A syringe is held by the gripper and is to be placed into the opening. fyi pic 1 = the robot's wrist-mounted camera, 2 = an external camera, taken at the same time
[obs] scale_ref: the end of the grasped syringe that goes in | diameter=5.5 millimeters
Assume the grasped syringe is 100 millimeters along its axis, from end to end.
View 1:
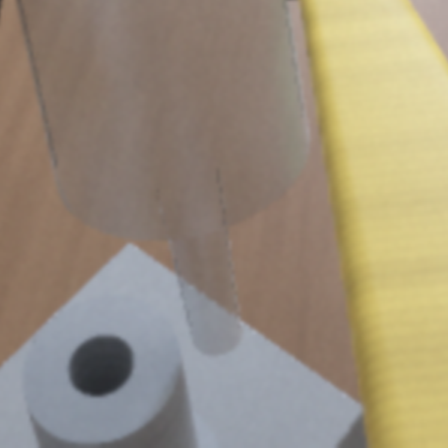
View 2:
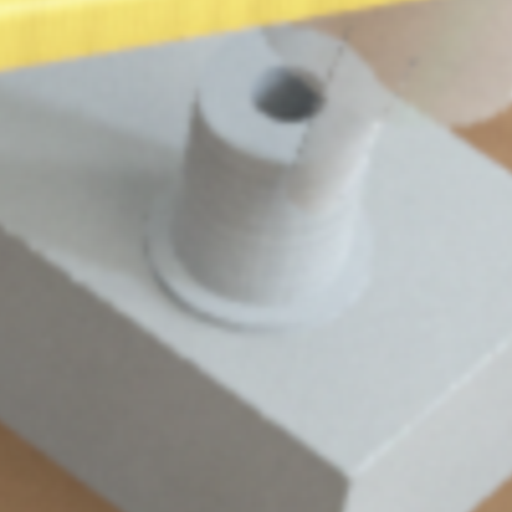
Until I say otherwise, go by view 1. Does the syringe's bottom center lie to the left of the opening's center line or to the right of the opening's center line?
Right
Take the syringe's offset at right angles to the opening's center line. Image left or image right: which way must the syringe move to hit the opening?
Image left
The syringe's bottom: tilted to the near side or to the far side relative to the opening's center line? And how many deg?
Near side, 10°
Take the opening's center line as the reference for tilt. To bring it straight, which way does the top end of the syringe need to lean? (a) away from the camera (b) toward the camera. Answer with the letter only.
b
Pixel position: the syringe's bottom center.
(217, 336)
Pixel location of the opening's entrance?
(101, 364)
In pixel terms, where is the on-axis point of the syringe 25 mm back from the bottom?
(170, 87)
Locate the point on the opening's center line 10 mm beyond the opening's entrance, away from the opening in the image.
(81, 285)
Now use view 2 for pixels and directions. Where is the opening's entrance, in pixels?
(288, 93)
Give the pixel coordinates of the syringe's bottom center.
(312, 192)
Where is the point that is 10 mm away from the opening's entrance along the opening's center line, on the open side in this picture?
(306, 3)
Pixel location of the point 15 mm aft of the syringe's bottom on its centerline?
(376, 54)
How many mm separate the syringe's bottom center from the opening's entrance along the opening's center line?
1 mm
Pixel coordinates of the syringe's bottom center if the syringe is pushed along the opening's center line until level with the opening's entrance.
(311, 196)
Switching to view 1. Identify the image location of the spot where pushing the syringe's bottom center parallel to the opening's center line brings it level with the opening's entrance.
(217, 340)
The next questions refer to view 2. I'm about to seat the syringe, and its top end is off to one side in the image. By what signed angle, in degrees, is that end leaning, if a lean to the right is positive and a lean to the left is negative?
10°
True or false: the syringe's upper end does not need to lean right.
true
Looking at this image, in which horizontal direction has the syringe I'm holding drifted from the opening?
To the right.
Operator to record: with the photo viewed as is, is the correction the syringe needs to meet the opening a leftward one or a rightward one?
Leftward
